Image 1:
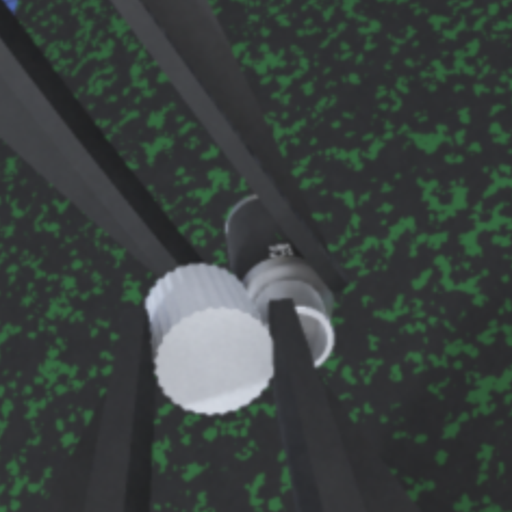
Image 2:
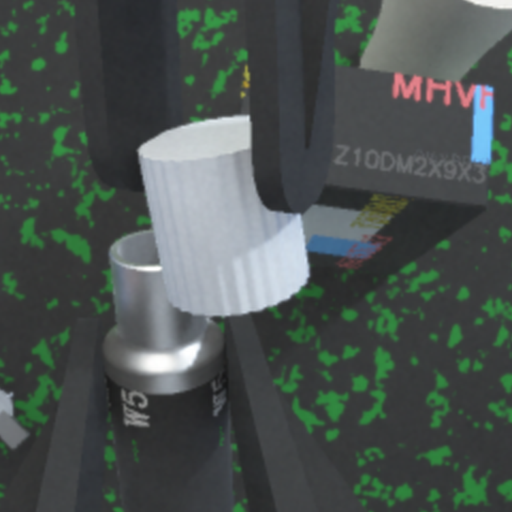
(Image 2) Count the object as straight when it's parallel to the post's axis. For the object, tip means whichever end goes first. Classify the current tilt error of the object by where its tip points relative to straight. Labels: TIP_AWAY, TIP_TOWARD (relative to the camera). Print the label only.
TIP_TOWARD
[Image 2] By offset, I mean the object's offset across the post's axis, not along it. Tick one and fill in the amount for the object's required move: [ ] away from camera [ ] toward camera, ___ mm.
Away from camera, 16 mm
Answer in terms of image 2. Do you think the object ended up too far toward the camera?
Yes
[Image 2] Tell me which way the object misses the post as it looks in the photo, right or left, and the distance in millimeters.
Right, 11 millimeters
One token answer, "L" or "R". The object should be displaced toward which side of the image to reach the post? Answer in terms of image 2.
L
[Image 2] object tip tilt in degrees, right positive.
7
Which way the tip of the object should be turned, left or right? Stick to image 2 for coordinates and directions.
It should be turned to the left.
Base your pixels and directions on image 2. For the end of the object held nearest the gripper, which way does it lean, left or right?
left
